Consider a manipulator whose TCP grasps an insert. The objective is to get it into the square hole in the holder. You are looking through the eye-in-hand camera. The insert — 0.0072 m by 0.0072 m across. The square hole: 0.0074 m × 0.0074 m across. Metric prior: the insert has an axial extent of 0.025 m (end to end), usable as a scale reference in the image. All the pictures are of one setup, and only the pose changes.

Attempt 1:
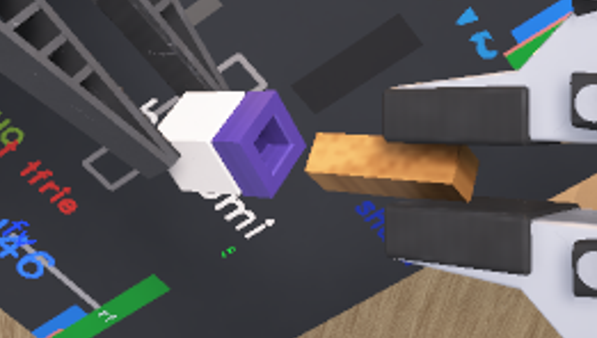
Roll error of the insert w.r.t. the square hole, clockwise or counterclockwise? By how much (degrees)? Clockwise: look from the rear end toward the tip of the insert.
19 deg counterclockwise
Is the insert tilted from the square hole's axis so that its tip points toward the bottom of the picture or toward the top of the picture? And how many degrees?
1 deg up
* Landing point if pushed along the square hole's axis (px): (263, 158)

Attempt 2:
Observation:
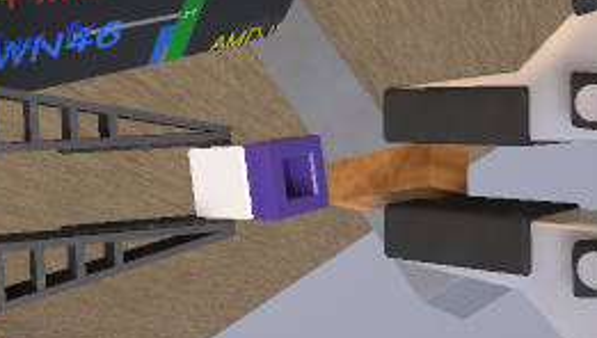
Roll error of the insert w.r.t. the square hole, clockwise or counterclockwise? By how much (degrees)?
22 deg clockwise
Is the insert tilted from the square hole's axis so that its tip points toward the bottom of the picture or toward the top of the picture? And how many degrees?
7 deg down
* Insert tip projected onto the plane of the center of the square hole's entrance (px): (296, 187)

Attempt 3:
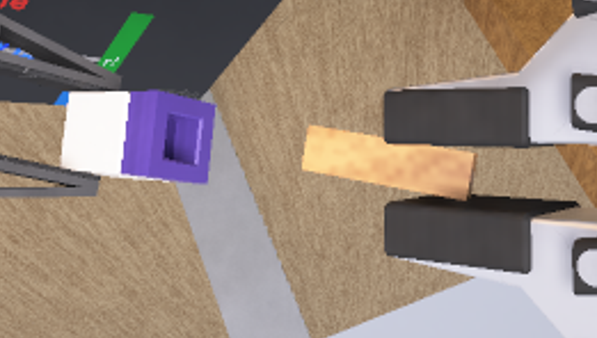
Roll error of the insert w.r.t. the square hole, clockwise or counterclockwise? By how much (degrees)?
4 deg counterclockwise
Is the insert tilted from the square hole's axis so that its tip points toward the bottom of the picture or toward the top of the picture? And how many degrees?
8 deg up
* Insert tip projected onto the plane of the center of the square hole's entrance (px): (235, 144)

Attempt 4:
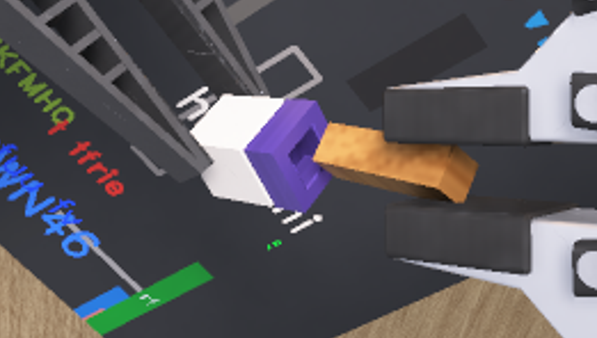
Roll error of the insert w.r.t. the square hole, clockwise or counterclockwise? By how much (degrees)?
23 deg counterclockwise
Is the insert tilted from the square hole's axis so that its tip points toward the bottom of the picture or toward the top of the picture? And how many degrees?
4 deg up
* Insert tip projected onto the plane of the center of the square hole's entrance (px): (319, 148)

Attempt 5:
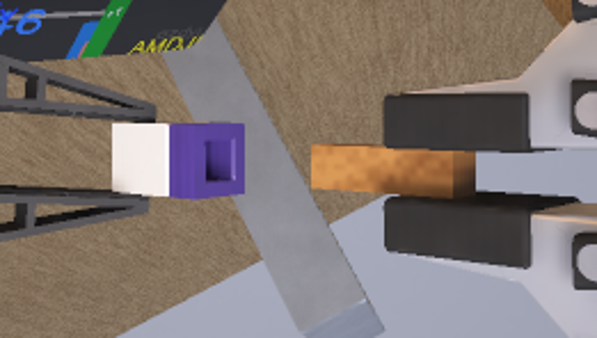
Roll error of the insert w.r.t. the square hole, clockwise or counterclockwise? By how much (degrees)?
0 deg
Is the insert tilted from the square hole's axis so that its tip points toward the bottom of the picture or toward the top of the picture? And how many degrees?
0 deg
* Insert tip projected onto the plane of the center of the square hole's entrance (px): (220, 160)
